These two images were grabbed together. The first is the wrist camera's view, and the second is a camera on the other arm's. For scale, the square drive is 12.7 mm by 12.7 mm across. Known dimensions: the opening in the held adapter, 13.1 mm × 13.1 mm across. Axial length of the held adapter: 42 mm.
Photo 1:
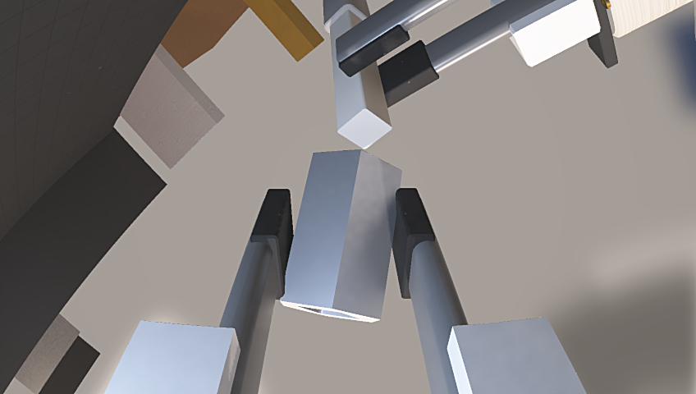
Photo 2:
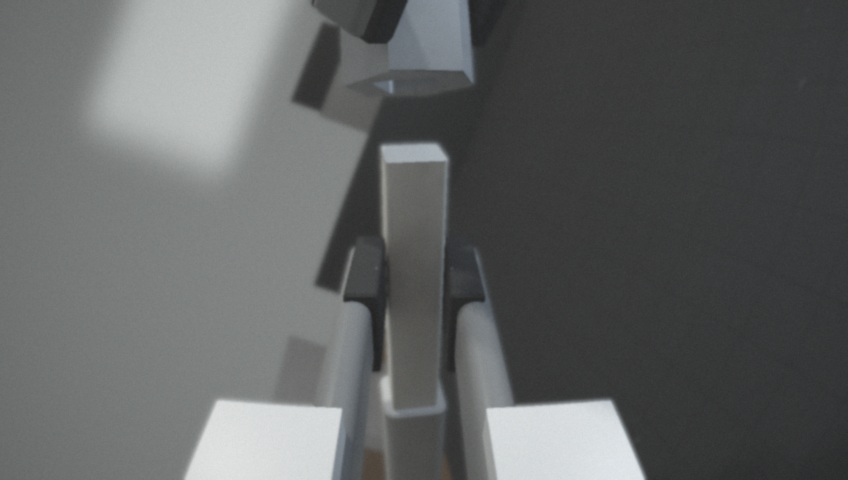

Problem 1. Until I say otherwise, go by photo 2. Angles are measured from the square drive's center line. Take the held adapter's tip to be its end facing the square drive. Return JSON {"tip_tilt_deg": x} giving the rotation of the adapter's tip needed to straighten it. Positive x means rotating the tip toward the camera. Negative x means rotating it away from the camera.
{"tip_tilt_deg": -21}
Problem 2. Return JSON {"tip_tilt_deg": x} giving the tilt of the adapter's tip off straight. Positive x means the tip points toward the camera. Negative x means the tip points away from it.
{"tip_tilt_deg": 21}
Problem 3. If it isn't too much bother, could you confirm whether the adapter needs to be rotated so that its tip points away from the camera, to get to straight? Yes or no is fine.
Yes
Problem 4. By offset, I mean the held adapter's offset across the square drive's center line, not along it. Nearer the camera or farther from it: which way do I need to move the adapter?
Nearer the camera.
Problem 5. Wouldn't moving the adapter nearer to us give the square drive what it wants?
Yes
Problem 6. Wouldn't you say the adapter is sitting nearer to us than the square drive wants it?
No
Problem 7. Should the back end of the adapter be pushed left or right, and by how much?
Right, 3°
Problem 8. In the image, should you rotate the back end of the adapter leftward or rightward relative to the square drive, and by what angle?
Rightward, 3°
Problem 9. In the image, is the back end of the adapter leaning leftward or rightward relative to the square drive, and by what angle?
Leftward, 3°
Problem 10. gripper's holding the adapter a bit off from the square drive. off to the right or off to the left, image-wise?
to the left
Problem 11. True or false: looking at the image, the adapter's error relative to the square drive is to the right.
False
